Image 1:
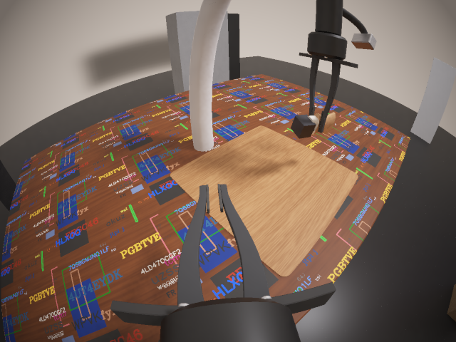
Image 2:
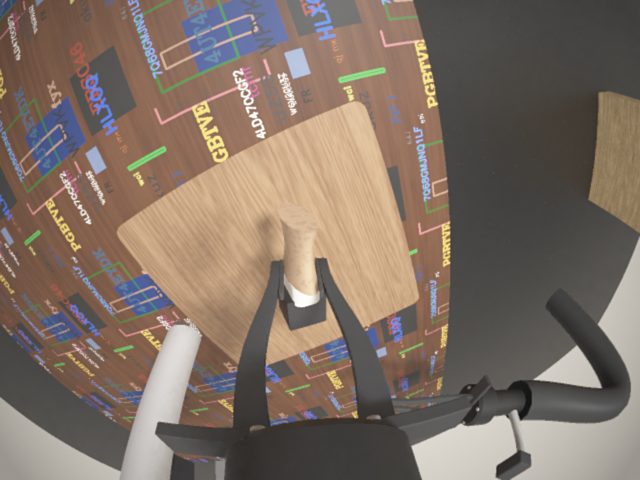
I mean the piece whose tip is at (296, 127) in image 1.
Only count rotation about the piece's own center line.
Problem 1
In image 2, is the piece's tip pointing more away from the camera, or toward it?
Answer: away
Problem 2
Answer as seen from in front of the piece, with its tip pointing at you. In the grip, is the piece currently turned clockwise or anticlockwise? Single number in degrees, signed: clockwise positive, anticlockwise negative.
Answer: 17
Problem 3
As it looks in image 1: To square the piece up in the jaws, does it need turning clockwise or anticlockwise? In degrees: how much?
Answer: anticlockwise, 17°
